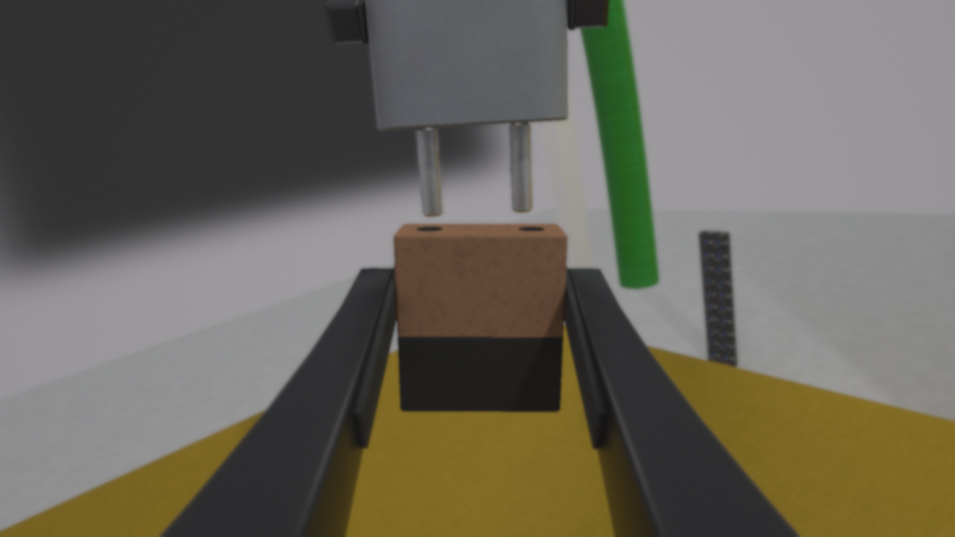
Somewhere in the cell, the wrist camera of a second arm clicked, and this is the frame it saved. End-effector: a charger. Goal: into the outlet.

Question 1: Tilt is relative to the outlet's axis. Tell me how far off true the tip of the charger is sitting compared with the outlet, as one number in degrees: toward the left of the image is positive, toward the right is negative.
-3°
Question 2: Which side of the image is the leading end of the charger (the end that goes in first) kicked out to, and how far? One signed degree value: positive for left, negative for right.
-3°
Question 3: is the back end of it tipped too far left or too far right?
left
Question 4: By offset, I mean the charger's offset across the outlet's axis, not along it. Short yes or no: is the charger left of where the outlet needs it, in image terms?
Yes
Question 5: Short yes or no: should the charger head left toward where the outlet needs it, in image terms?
No
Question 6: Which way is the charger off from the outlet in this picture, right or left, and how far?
Left, 0.6 mm
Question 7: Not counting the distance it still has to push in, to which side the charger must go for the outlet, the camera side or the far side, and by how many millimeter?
To the camera side, 14.4 mm.
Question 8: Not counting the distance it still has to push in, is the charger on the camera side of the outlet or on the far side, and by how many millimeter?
On the far side, 14.4 mm.
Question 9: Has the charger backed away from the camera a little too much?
Yes
